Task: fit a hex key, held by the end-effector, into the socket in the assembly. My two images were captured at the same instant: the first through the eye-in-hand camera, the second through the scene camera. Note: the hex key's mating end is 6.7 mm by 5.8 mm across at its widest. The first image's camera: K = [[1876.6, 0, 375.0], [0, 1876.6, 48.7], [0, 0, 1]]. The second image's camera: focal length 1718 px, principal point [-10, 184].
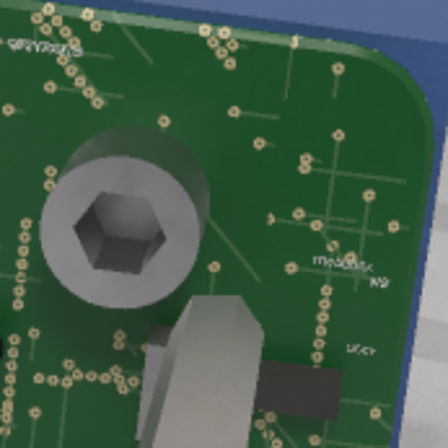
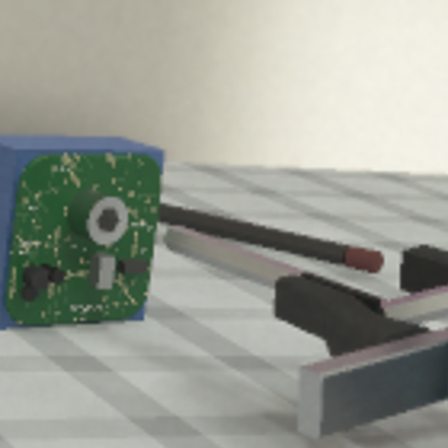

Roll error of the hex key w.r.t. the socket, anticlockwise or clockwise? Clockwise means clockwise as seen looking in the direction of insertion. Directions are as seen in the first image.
anticlockwise
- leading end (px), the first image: [217, 331]
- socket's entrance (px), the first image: [119, 233]
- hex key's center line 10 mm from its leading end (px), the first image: [205, 387]
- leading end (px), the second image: [172, 237]
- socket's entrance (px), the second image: [108, 220]
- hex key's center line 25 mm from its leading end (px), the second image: [238, 261]
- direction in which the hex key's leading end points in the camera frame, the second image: [-0.54, -0.21, 0.81]
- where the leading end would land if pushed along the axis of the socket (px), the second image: [135, 224]
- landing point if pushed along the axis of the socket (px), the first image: [233, 261]
